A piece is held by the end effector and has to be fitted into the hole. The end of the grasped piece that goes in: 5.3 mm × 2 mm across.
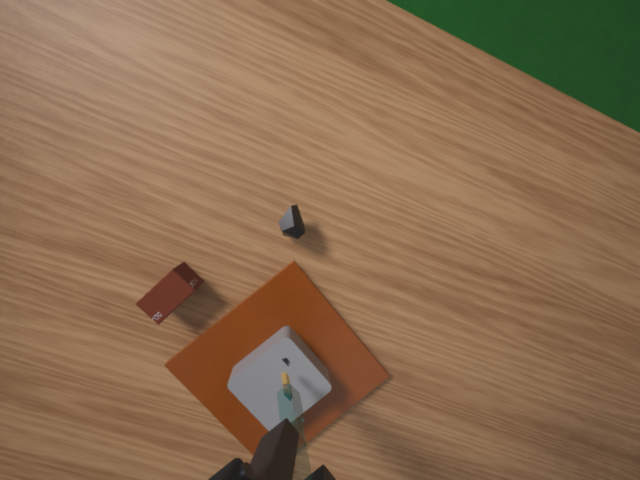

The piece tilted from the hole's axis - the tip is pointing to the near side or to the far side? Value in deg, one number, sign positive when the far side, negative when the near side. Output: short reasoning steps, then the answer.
If it were straight, the piece would be seen about 29° from end-on
It's seen about 38° from end-on
Its back end leans 38 - 29 = 9° to the far side, so its tip points to the near side
Answer: -9
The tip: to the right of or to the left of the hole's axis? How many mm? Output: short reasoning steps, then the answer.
Tip at [285, 374], hole at [286, 361]
Gap along the axis ≈ 11.0 mm
Pushed straight in, it lands at [285, 364]
Its miss has a component of 0.9 px left
Scale that way ≈ 1.72 px/mm
Offset = 0.9 / 1.72 = 0.5 mm
Answer: 0.5 mm left
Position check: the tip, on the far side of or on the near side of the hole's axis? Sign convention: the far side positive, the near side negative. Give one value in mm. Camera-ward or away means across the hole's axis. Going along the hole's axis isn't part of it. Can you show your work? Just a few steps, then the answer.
Tip at [285, 374], hole at [286, 361]
Gap along the axis ≈ 11.0 mm
Pushed straight in, it lands at [285, 364]
Its miss has a component of 3.2 px to the far side
Scale that way ≈ 1.61 px/mm
Offset = 3.2 / 1.61 = 2.0 mm
Answer: +2.0
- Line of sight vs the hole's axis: 27°
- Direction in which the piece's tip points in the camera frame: [-0.21, -0.28, 0.93]
